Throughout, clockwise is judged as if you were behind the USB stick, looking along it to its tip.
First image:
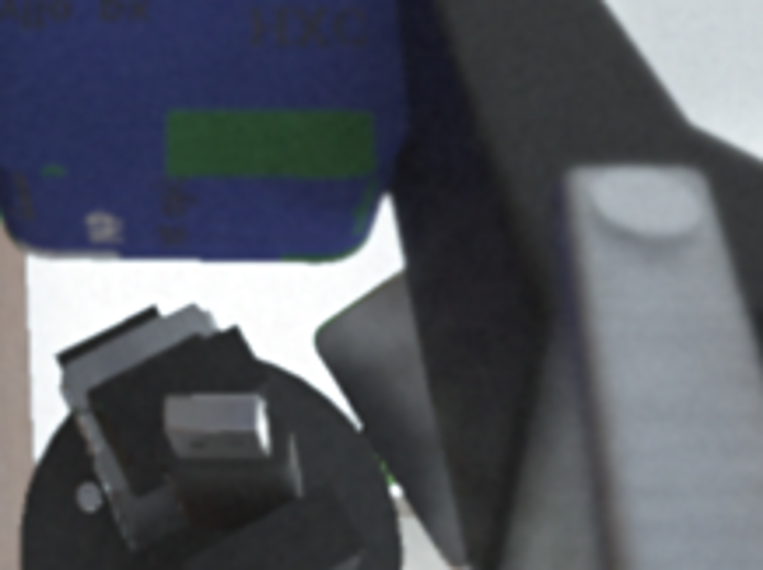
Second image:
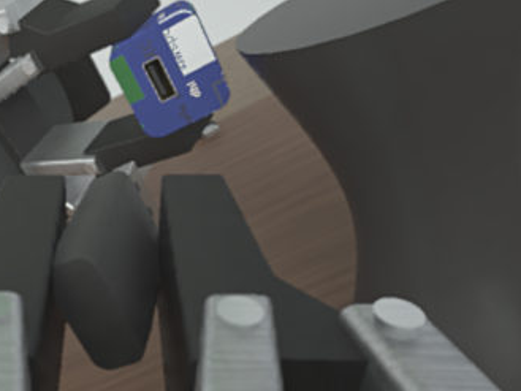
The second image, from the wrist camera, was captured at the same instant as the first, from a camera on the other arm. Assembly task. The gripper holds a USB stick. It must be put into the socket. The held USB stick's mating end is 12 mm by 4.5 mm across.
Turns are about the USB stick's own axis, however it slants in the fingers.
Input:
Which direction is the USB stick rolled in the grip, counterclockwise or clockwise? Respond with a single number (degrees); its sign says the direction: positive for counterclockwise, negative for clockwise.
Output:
28.4
